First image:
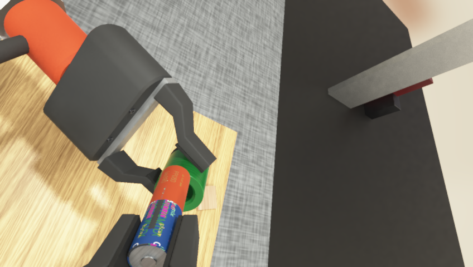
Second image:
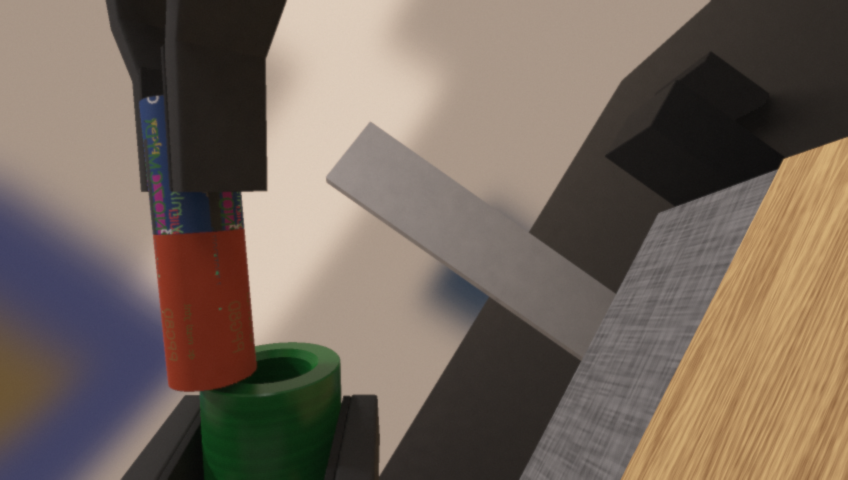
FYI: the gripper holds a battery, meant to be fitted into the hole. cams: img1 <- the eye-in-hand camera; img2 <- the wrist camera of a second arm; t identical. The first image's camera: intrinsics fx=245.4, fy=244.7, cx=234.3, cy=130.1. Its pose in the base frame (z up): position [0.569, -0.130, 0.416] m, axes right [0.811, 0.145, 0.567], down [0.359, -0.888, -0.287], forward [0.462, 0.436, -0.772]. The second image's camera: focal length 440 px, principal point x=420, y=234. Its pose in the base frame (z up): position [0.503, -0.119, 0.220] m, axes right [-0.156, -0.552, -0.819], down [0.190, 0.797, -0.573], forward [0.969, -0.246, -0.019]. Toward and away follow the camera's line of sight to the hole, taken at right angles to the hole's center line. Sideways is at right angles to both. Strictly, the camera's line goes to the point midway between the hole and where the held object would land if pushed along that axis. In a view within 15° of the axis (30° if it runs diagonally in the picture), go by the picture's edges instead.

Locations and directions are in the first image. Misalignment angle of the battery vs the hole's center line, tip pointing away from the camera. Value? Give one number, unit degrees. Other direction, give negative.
2

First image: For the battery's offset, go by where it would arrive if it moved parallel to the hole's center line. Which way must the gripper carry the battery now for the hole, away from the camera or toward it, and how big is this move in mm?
Away from the camera, 14.8 mm.

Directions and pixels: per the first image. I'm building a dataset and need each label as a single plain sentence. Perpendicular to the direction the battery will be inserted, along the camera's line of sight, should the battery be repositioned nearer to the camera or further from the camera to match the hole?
It should be repositioned further from the camera.

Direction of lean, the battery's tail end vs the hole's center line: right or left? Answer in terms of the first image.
Right

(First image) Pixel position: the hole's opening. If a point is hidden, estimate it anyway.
x=178, y=193

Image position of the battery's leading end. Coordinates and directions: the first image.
x=175, y=177

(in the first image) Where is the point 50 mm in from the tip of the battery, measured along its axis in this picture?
x=159, y=228

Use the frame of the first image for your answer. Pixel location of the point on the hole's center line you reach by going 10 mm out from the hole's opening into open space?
x=175, y=202

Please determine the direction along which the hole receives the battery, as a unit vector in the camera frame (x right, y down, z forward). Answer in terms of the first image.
[0.02, -0.41, 0.91]

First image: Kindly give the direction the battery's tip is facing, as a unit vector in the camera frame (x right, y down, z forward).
[-0.04, -0.39, 0.92]

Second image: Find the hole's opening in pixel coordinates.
x=272, y=364

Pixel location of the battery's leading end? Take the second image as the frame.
x=214, y=375

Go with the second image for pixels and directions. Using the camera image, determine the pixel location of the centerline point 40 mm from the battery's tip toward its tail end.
x=199, y=223

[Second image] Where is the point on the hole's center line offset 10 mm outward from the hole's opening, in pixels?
x=271, y=330

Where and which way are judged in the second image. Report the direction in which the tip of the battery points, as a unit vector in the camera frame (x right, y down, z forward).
[0.06, 1.00, 0.07]

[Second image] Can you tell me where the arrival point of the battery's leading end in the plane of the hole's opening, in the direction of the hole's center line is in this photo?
x=214, y=381

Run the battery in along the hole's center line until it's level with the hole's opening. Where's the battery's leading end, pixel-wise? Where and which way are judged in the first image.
x=176, y=176

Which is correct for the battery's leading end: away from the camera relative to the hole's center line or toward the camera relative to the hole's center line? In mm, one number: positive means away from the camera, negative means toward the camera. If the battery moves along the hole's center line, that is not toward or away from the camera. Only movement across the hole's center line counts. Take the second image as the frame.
-5.7

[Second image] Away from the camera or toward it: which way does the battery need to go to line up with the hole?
away

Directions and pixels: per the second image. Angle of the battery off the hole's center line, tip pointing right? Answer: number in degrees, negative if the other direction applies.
2
